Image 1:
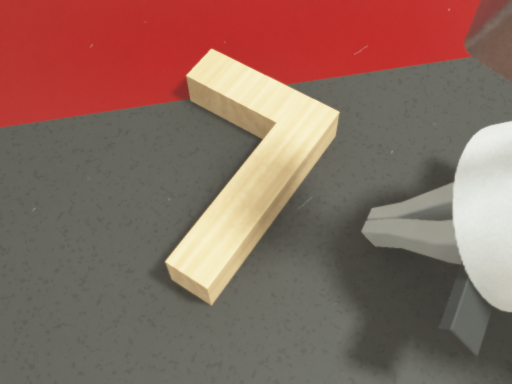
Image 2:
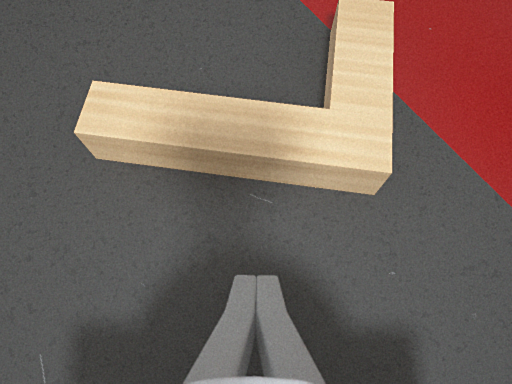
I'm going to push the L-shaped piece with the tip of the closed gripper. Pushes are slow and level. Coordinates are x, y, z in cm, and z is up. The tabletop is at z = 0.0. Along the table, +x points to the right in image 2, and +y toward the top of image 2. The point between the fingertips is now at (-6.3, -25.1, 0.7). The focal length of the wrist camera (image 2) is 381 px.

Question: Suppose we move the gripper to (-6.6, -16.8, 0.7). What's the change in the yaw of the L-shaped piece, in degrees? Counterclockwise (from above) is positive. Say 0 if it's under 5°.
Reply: -14
